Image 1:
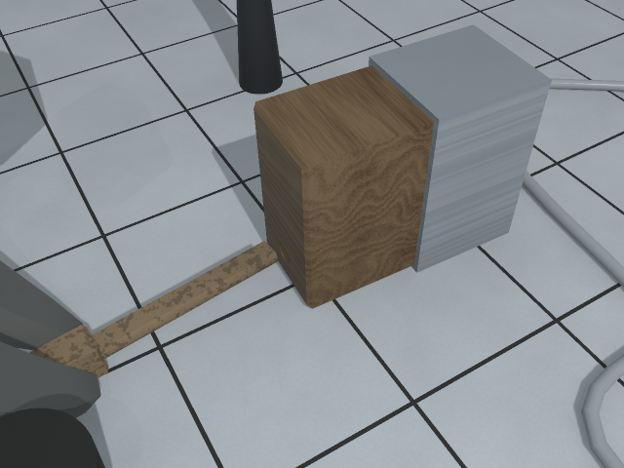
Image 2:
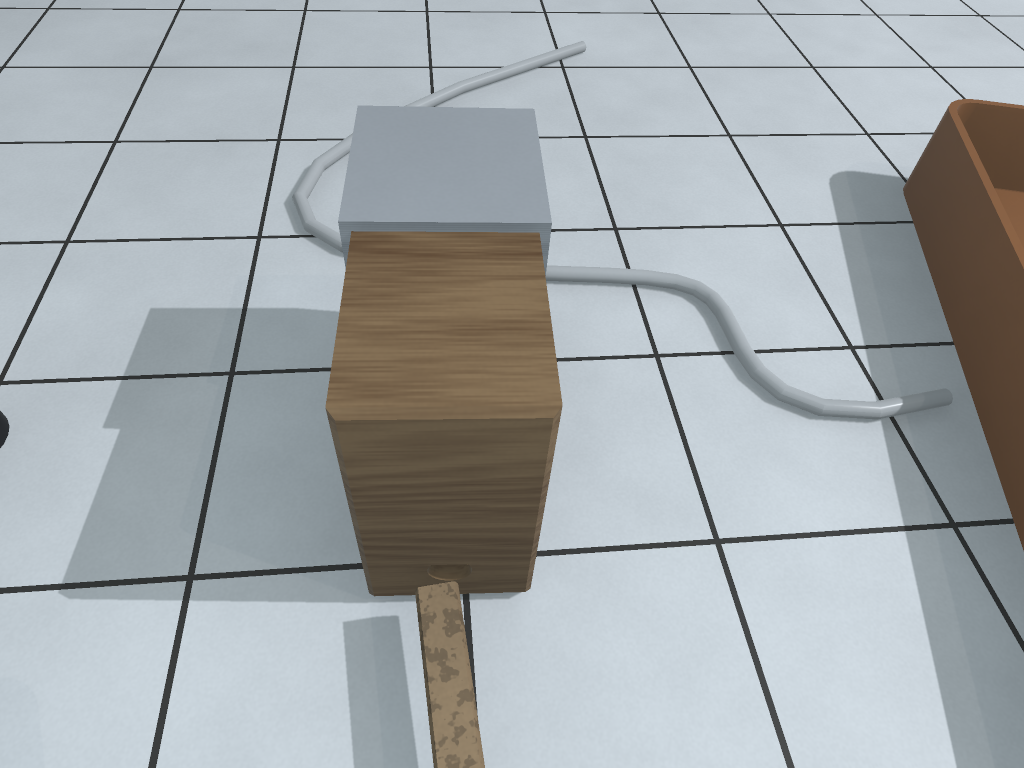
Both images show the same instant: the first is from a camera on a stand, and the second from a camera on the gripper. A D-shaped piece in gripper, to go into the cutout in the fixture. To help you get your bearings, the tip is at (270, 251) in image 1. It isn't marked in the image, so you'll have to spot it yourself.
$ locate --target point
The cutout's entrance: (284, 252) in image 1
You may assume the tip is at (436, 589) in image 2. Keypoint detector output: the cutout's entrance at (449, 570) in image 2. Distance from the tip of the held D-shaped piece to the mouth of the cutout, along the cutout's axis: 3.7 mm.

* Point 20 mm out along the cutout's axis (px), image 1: (226, 275)
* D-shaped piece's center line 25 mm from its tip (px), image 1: (202, 289)
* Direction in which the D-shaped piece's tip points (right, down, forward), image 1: [0.82, -0.45, 0.36]
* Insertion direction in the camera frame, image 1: [0.89, -0.35, 0.31]
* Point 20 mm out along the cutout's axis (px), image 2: (449, 681)
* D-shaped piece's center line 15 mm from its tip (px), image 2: (447, 673)
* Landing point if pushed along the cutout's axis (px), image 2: (437, 569)
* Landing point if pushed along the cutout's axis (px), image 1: (281, 247)
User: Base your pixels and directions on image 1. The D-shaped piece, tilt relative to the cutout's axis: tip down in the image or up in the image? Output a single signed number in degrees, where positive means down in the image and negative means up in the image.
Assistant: -7
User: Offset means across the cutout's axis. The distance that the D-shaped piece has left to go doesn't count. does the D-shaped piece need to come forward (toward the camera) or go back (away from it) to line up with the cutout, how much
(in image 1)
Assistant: forward, 1.2 mm
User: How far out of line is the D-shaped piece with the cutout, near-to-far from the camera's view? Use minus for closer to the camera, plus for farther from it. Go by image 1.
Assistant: +1.2 mm
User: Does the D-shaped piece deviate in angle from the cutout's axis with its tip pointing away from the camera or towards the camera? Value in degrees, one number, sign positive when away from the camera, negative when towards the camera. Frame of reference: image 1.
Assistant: +3
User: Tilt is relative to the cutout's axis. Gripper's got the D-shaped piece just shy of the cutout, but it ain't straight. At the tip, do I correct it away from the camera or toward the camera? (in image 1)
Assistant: Toward
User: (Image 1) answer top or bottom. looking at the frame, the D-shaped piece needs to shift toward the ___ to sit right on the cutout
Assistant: bottom
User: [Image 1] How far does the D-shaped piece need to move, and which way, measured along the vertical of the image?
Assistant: 2.1 mm toward the bottom
